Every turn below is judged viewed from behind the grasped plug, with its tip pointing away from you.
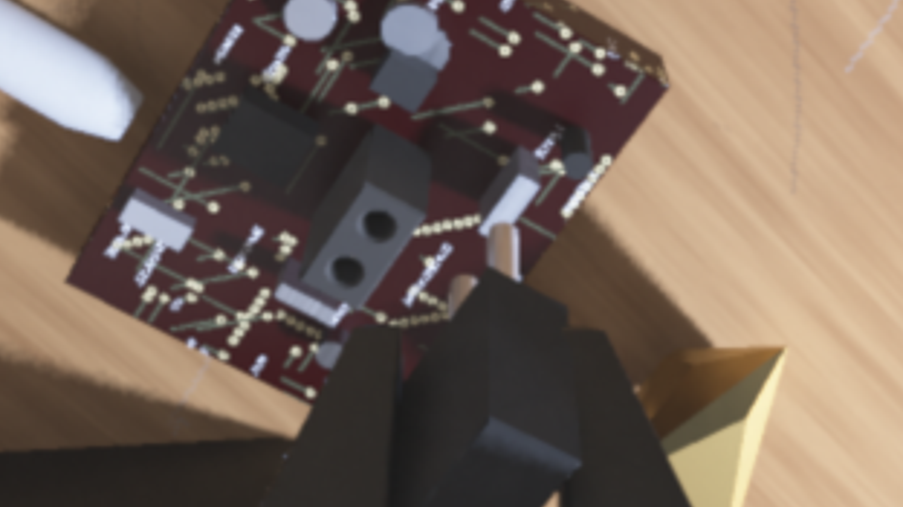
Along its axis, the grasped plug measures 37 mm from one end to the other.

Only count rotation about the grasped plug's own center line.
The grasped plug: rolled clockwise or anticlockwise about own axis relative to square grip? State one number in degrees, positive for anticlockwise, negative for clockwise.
-31
